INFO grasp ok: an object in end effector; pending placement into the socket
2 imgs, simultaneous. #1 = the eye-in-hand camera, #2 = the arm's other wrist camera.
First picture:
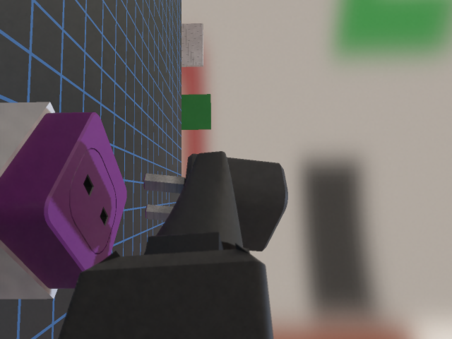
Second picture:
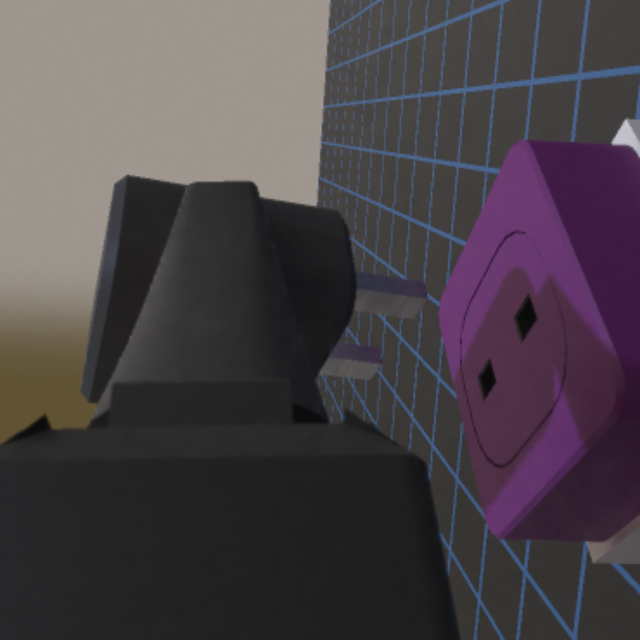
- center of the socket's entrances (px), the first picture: (96, 201)
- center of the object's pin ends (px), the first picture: (145, 197)
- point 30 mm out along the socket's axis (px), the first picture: (164, 201)
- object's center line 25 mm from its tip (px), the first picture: (200, 202)
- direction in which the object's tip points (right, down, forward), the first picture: [-0.99, -0.11, -0.10]
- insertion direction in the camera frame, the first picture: [-1.00, 0.01, 0.02]
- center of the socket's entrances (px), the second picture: (504, 350)
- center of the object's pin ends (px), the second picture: (397, 334)
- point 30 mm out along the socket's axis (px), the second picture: (353, 345)
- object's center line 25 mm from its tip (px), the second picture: (275, 317)
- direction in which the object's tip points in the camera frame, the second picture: [0.97, 0.16, 0.17]
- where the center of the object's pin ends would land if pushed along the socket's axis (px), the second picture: (502, 338)
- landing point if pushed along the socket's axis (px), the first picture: (98, 198)
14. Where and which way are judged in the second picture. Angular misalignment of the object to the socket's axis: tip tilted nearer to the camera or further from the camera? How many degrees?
8 deg further
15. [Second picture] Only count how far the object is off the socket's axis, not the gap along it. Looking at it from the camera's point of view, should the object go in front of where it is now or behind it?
front
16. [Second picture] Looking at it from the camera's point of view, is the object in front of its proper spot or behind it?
behind
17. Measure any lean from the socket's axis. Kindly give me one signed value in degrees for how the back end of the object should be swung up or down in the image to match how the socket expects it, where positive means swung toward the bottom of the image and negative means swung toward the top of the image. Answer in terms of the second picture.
+5°
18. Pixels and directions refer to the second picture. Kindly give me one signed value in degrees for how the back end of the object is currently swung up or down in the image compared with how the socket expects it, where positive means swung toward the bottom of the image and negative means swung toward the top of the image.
-5°
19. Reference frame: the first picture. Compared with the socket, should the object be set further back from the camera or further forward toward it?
Further forward
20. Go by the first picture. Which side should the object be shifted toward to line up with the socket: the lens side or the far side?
the lens side
